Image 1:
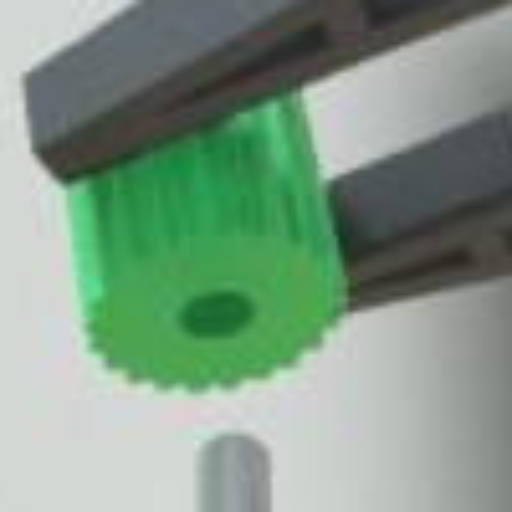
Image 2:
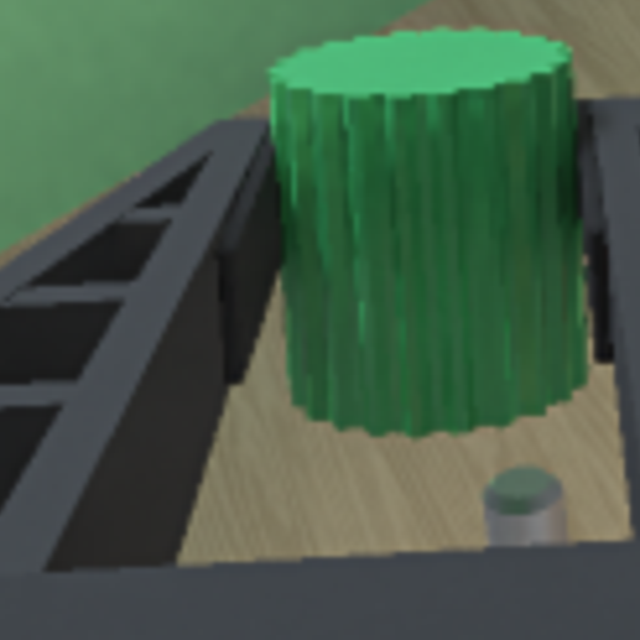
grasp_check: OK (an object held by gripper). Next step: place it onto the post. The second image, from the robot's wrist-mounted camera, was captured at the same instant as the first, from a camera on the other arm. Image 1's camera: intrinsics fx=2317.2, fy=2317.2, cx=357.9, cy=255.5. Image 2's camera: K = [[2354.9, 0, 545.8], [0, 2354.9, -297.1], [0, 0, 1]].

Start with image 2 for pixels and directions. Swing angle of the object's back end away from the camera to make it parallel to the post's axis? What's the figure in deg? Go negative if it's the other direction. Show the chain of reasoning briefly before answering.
If it were straight, the object would be seen about 61° from end-on
It's seen about 70° from end-on
Its back end leans 70 - 61 = 9° further from the camera, so its leading end points nearer to the camera
Final answer: -9
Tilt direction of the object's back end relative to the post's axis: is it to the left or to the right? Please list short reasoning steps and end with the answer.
Leading end at (439, 380)
20 mm back along its center line: (424, 113)
If it were straight, that would be at (407, 129)
The difference has a component of 17.9 px to the right
At about 13.87 px/mm, that's 17.9 / 13.87 = 1.3 mm
Its back end leans asin(1.3 / 20) = 4° that way, so its leading end points to the left
Final answer: right
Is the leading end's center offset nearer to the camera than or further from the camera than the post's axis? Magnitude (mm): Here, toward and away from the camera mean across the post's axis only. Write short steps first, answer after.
Image 2: leading end at (439, 380), post at (521, 481)
Image 1: leading end at (217, 315), post at (233, 445)
Let g be the gap along the axis, d the offset away from image 2's camera, and s the offset to the right in image 2
s ≈ -5.1 mm
In image 2 it looks 7.8 mm out along the axis: 0.85 g + 0.52 d + 0.01 s = 7.8
In image 1 it looks -1.1 mm across the axis (right is positive): -0.94 d + 0.34 s = -1.1
Solving: g = 9.6 mm, d = -0.7 mm
Final answer: nearer, 0.7 mm
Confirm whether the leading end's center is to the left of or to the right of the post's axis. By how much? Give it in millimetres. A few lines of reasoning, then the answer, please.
Leading end at (439, 380), post at (521, 481)
Gap along the axis ≈ 9.6 mm
Pushed straight on, it lands at (454, 496)
Its miss has a component of 68.5 px to the left
Scale that way ≈ 13.41 px/mm
Offset = 68.5 / 13.41 = 5.1 mm
Final answer: left, 5.1 mm
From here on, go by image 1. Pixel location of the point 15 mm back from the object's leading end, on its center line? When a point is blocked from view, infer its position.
(191, 180)
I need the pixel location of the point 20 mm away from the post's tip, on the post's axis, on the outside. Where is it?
(228, 241)
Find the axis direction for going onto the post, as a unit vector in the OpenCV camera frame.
[0.05, 0.85, -0.53]
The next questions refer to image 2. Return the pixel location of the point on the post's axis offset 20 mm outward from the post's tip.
(492, 237)
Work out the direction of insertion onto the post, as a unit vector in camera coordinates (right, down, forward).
[0.10, 0.97, 0.23]
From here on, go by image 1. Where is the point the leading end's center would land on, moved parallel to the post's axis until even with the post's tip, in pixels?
(219, 417)
